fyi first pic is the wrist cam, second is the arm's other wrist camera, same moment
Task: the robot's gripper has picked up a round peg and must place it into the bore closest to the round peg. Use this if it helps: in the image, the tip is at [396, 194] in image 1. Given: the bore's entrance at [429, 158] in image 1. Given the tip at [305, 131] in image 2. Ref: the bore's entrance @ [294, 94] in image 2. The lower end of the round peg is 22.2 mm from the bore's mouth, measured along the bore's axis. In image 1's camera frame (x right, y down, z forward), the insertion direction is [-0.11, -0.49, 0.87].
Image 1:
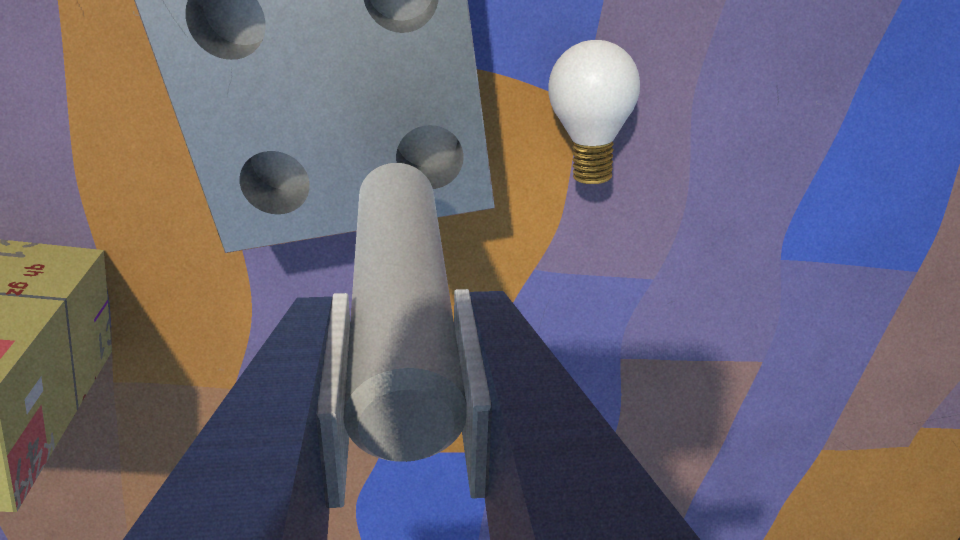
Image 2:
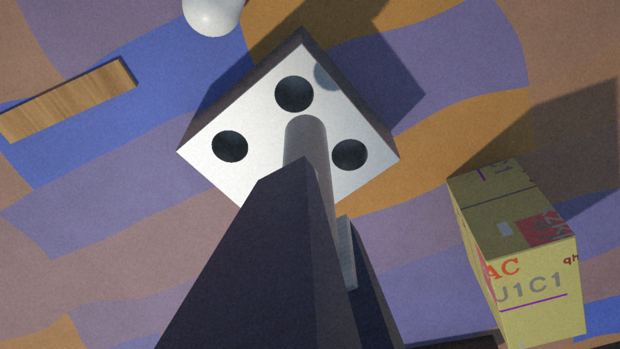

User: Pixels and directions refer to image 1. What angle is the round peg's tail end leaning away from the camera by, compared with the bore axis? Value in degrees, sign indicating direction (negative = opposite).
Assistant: 1.0

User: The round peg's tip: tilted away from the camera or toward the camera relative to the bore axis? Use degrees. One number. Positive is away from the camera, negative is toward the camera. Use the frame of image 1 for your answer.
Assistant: -1.0

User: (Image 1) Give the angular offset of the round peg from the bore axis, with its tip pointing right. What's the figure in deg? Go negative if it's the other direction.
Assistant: -0.4

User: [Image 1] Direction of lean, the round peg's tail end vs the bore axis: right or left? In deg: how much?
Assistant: right, 0.4°

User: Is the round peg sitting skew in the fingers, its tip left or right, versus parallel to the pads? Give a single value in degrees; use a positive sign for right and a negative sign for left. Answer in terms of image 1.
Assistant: -0.5

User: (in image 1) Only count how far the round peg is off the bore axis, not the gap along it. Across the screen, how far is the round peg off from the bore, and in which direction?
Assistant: 9 mm to the left

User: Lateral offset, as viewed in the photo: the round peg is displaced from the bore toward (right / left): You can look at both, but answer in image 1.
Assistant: Left
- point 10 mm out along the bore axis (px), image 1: [431, 172]
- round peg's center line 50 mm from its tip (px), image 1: [401, 315]
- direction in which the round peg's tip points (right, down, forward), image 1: [-0.12, -0.50, 0.86]
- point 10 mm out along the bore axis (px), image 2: [293, 103]
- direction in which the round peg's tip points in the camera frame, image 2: [-0.02, -0.51, 0.86]
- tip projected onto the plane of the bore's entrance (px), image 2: [305, 109]
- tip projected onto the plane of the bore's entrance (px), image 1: [395, 160]
